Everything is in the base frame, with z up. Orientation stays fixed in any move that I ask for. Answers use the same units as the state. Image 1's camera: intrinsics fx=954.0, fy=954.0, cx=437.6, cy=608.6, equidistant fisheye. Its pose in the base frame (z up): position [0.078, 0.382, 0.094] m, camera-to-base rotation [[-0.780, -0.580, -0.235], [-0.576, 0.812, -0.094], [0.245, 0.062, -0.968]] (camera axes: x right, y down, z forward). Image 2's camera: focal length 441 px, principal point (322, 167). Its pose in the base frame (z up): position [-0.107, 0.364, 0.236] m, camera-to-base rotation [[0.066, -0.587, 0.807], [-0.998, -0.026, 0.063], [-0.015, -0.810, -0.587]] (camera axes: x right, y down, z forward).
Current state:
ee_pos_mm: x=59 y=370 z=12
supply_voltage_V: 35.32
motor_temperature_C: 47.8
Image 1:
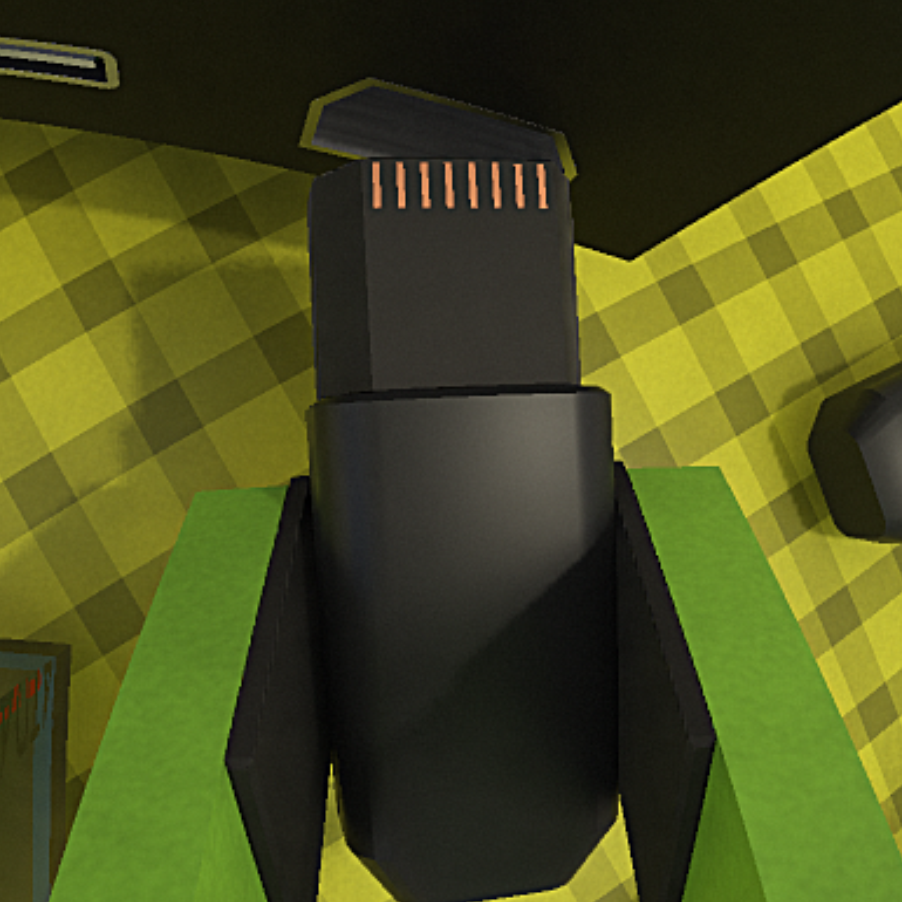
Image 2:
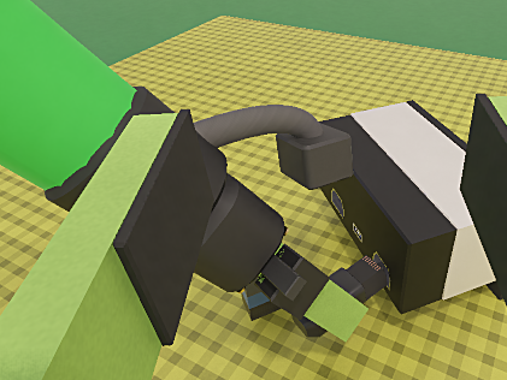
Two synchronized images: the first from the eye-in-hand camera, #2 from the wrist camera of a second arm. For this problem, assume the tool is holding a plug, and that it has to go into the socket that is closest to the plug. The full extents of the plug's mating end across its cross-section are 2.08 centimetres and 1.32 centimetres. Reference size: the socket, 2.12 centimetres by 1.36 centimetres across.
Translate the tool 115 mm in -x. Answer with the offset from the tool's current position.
x=-115 y=0 z=0
